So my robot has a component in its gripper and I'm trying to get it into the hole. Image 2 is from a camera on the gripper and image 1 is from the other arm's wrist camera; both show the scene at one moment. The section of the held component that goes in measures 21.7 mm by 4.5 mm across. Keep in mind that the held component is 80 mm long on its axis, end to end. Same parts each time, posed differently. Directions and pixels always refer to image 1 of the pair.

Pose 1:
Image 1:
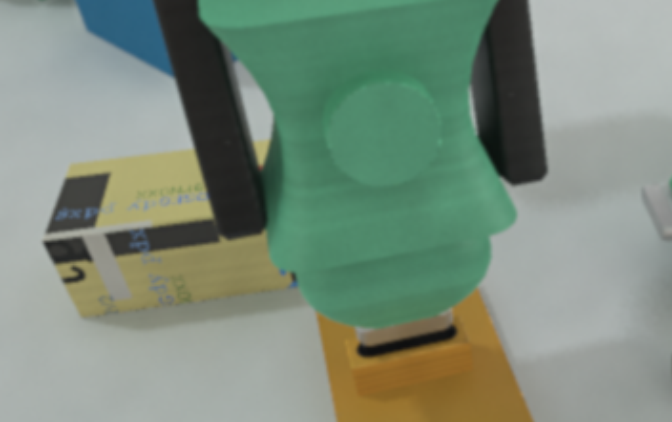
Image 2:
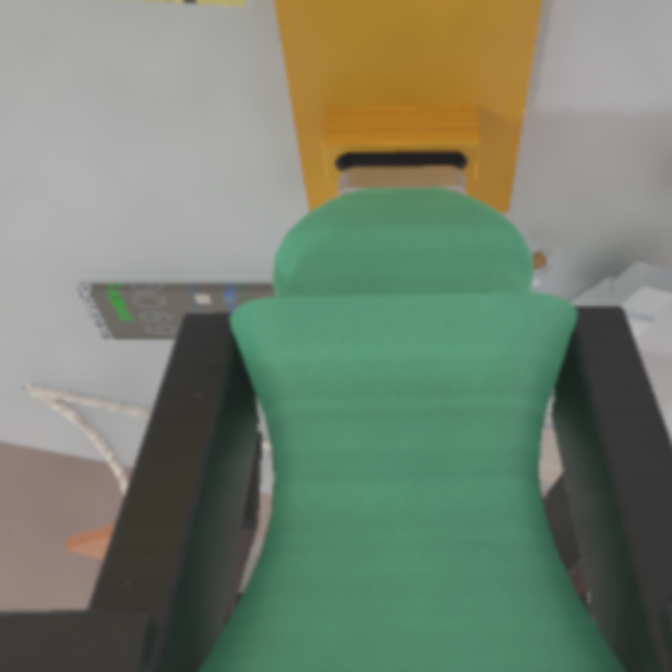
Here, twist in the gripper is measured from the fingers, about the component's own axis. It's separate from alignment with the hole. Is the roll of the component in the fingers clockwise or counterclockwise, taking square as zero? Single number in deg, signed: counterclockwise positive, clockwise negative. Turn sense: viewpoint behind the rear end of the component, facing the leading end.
0
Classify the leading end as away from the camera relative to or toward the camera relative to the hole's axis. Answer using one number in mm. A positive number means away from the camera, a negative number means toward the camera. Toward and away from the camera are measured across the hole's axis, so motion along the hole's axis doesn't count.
0.0
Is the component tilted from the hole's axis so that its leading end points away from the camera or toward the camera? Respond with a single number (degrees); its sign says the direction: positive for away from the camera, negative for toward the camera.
0
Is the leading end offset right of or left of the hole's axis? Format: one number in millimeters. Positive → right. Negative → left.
0.0
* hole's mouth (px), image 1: (407, 340)
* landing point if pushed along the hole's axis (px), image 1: (407, 340)
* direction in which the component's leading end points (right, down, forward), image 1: [0.03, 0.73, 0.68]
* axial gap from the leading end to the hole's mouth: 2.8 mm

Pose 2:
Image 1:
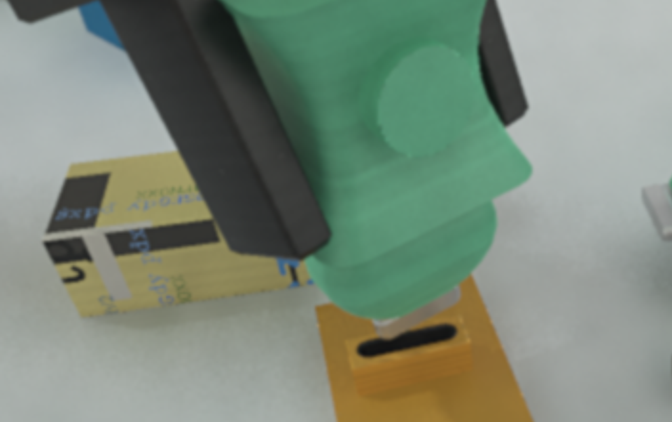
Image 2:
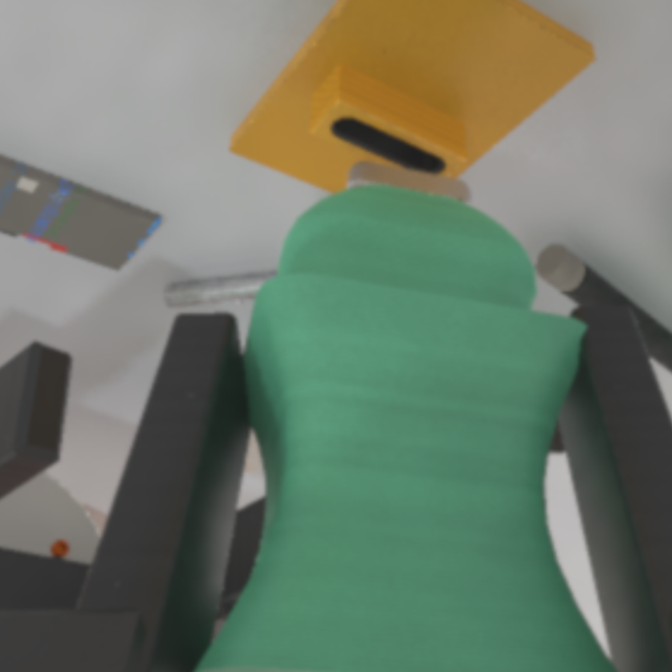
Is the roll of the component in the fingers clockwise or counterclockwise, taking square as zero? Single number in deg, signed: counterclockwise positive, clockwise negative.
-15
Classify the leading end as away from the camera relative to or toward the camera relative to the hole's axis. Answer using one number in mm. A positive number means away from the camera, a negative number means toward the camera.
+1.2
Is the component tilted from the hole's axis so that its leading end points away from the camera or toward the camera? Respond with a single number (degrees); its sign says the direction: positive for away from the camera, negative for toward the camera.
0
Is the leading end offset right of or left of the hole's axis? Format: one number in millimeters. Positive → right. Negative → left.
+3.6
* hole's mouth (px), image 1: (407, 340)
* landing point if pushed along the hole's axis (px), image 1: (422, 334)
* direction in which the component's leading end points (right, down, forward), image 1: [0.08, 0.72, 0.69]
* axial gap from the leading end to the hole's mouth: 5.8 mm

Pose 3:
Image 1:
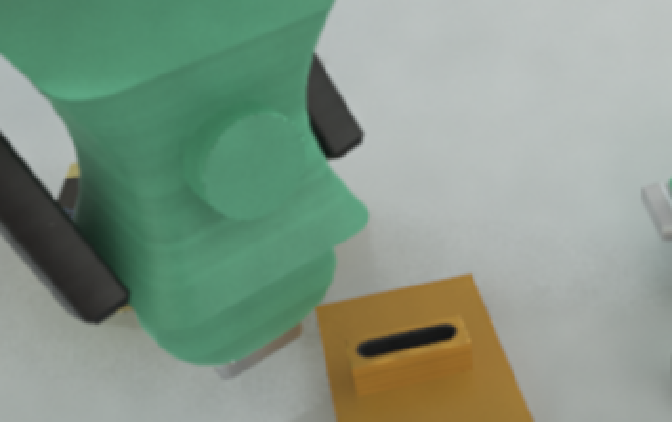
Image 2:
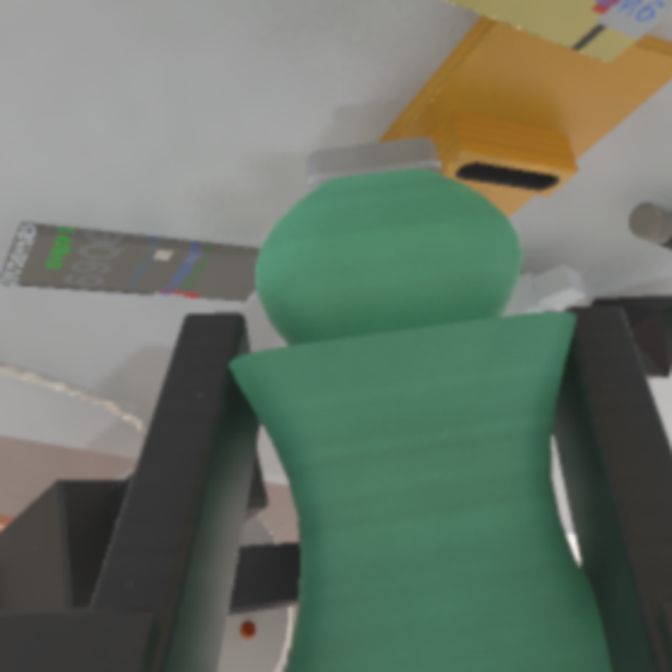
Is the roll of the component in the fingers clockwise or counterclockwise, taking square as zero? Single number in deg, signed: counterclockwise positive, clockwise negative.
-1
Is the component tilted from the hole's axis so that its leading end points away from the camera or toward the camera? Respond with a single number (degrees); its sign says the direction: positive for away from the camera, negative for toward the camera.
+5
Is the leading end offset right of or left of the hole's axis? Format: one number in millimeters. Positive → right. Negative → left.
-31.8
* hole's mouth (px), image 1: (407, 340)
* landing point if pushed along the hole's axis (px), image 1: (263, 359)
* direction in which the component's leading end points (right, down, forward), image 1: [-0.02, 0.68, 0.73]
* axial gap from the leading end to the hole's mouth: 2.1 mm

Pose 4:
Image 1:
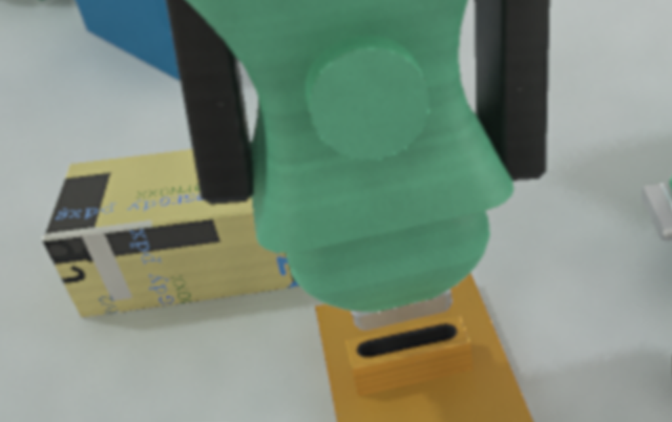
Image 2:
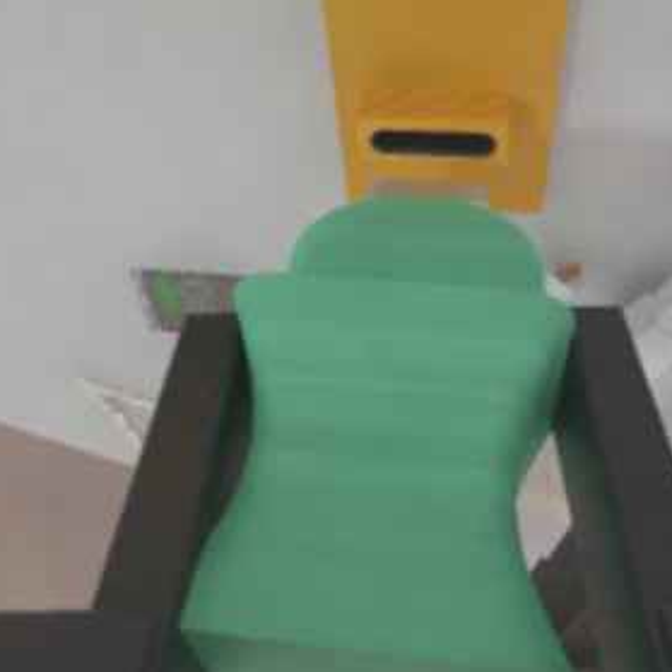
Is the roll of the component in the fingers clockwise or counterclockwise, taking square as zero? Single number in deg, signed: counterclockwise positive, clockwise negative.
+2
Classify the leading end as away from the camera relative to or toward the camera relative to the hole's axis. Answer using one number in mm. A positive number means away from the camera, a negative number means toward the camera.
-2.2
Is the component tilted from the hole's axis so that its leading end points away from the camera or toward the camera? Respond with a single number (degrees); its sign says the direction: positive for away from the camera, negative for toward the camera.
0
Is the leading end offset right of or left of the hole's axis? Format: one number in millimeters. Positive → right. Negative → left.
+0.2
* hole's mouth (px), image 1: (407, 340)
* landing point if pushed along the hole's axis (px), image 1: (409, 346)
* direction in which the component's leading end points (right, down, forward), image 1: [0.06, 0.73, 0.69]
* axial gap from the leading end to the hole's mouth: 9.6 mm

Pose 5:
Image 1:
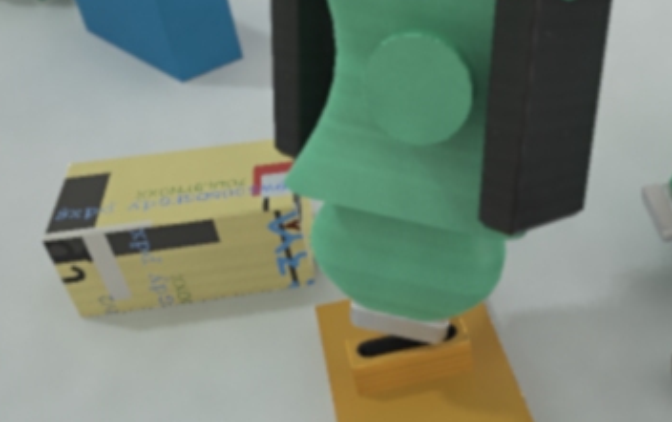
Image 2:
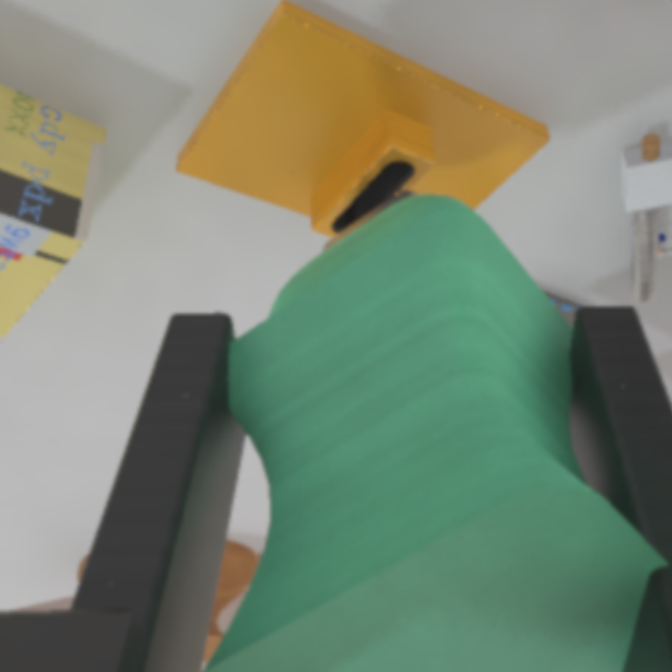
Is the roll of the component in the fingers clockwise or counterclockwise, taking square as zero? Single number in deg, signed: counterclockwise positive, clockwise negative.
+34
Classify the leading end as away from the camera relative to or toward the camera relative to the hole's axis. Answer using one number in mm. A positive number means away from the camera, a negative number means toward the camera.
-0.8
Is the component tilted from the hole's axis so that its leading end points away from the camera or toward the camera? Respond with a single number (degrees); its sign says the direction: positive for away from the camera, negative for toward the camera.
-8
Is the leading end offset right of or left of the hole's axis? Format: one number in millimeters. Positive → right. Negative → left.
-1.8
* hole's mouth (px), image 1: (407, 340)
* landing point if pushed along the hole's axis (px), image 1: (399, 343)
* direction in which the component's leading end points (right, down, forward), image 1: [-0.20, 0.83, 0.52]
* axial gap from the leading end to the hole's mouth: 4.2 mm

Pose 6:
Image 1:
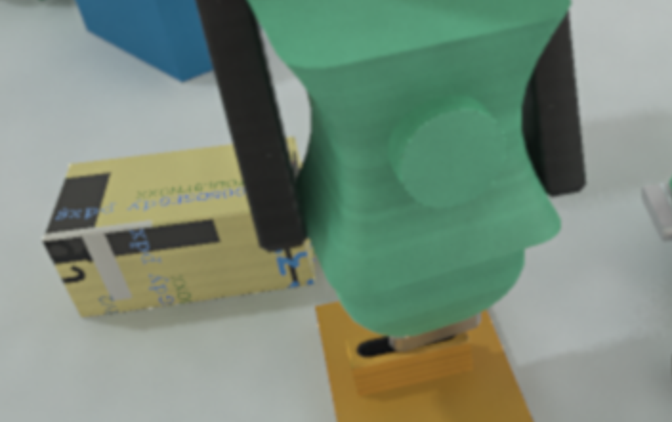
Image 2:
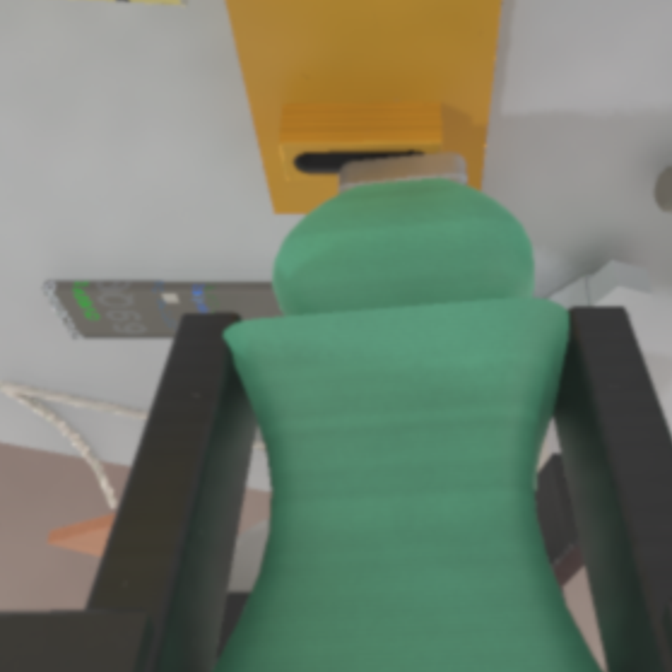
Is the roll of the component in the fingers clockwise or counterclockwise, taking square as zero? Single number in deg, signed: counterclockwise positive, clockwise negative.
+8
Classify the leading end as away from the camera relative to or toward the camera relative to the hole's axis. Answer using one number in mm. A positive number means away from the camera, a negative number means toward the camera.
+0.4
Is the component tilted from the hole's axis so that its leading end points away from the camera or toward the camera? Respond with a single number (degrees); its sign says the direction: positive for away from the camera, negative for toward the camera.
+4
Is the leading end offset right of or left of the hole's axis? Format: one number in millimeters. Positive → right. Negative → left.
+6.7
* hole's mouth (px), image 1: (407, 340)
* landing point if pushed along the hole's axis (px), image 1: (436, 334)
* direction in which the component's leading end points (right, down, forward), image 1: [0.00, 0.69, 0.72]
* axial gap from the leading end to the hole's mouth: 0.3 mm
